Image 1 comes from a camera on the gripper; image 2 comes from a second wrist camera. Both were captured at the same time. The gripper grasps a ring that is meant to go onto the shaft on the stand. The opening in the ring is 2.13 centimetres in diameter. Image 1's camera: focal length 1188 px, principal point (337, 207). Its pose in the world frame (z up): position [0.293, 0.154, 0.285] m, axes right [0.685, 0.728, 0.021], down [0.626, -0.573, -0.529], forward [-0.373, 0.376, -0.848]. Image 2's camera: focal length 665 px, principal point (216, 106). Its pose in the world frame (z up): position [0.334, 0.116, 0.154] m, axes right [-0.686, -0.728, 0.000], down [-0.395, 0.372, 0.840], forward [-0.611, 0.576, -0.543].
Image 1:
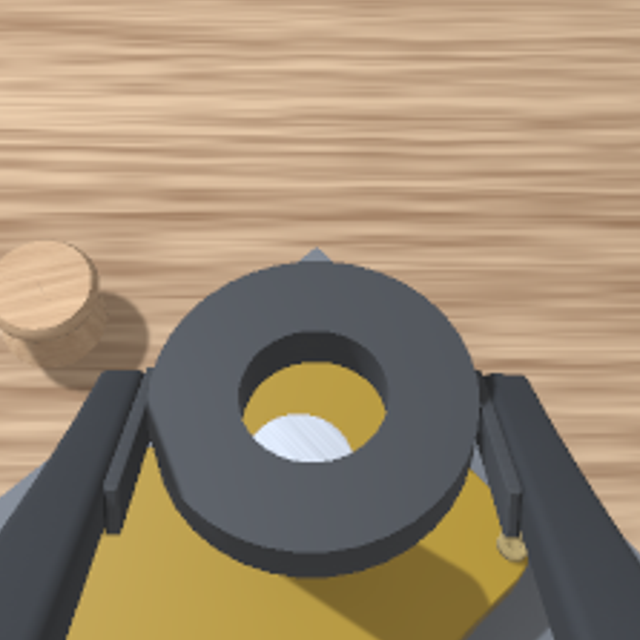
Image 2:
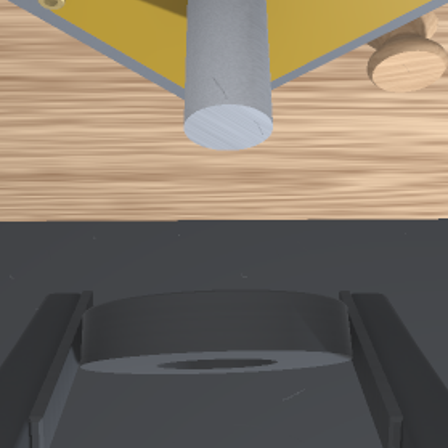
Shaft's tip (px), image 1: (298, 466)
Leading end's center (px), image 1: (314, 424)
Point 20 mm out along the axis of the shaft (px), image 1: (297, 425)
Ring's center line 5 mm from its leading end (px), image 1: (314, 406)
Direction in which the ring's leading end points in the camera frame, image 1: [0.01, 0.64, 0.77]
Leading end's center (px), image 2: (215, 313)
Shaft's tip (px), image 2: (228, 128)
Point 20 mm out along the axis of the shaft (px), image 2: (229, 209)
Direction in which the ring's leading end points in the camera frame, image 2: [-0.03, -0.90, 0.43]
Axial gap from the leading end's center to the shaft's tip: 44.2 mm
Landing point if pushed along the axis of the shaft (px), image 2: (215, 106)
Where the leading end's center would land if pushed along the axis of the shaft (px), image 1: (313, 517)

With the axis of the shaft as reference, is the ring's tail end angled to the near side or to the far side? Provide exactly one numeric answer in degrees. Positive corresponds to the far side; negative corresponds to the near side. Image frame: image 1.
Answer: 8

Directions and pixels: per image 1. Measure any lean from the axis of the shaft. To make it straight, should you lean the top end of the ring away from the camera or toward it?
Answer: toward

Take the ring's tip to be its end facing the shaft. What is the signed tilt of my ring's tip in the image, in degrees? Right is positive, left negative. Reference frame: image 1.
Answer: 2°

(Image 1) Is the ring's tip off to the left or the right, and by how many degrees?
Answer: The right, 2°

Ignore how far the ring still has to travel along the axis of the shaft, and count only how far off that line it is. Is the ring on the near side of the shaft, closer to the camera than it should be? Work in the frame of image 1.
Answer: Yes

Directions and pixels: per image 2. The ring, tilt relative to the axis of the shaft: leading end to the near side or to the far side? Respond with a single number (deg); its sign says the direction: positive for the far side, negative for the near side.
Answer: -8

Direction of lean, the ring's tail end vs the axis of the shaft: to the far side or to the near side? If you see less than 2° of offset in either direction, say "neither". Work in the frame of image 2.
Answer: Far side

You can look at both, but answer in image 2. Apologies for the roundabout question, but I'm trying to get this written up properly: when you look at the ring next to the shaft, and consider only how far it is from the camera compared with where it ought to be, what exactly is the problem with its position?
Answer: It's too close to the camera

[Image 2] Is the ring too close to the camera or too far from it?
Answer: Too close
